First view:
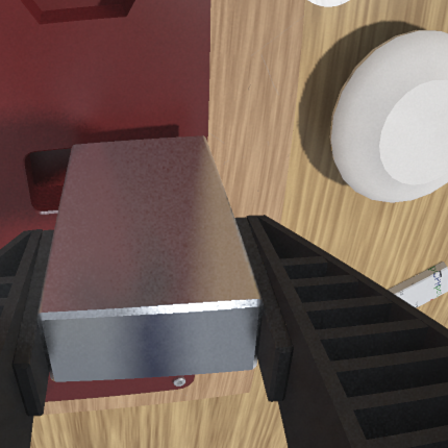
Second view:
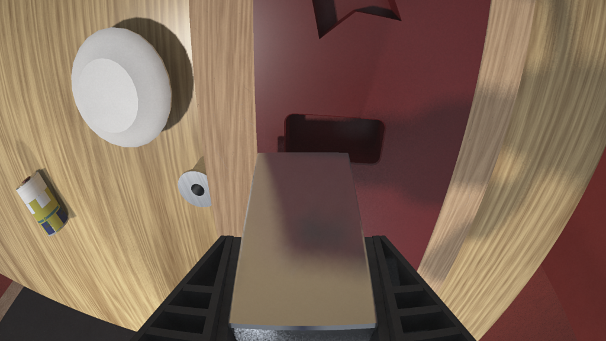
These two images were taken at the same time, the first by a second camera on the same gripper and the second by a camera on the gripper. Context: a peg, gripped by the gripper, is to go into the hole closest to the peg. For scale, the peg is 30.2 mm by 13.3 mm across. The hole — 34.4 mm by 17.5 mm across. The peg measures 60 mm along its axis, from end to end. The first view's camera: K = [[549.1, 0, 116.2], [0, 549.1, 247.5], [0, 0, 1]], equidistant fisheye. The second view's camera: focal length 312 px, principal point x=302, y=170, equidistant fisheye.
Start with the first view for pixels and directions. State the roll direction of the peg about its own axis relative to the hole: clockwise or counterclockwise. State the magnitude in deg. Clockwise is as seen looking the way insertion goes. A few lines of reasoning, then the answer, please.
Across its tip, its midline runs from x=77, y=170 to x=203, y=161
Matched to the hole, that would run from x=77, y=168 to x=203, y=162
So it's rolled about 1° counterclockwise
Final answer: counterclockwise, 1 deg

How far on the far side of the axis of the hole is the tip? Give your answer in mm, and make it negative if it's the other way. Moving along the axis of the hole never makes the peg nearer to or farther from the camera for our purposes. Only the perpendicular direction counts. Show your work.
The first view: tip at x=140, y=165, hole at x=96, y=178
The second view: tip at x=302, y=167, hole at x=334, y=140
Let g be the gap along the axis, d the offset away from the first view's camera, and s the offset to the right in the first view
s ≈ 10.7 mm
In the first view it looks -2.0 mm out along the axis: 0.52 g + 0.85 d - 0.07 s = -2.0
In the second view it looks 9.0 mm out along the axis: 0.44 g - 0.9 d - 0.01 s = 9.0
Solving: g = 7.9 mm, d = -6.3 mm
Final answer: -6.3

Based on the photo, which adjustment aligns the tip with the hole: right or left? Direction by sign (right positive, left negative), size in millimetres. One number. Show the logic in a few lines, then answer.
Tip at x=140, y=165, hole at x=96, y=178
Gap along the axis ≈ 7.9 mm
Pushed straight in, it lands at x=136, y=149
Its miss has a component of 44.0 px right
Scale that way ≈ 4.11 px/mm
Offset = 44.0 / 4.11 = 10.7 mm
Final answer: -10.7

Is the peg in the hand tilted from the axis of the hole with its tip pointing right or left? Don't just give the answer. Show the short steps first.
Tip at x=140, y=165
50 mm back along its center line: x=149, y=302
If it were straight, that would be at x=176, y=325
The difference has a component of 24.3 px left
At about 6.49 px/mm, that's 24.3 / 6.49 = 3.7 mm
Its back end leans asin(3.7 / 50) = 4° that way, so its tip points right
Final answer: right

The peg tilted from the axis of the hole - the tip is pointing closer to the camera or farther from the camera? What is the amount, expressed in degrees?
farther, 6 deg

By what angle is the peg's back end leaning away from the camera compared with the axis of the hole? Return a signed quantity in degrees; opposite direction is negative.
-6
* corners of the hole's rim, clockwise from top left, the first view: x=22, y=154, x=165, y=141, x=166, y=201, x=32, y=213
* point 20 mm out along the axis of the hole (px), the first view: x=101, y=225
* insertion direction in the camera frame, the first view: [-0.08, -0.62, 0.78]
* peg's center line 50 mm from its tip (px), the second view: x=302, y=301
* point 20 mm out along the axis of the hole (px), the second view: x=334, y=170
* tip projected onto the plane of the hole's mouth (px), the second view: x=304, y=156
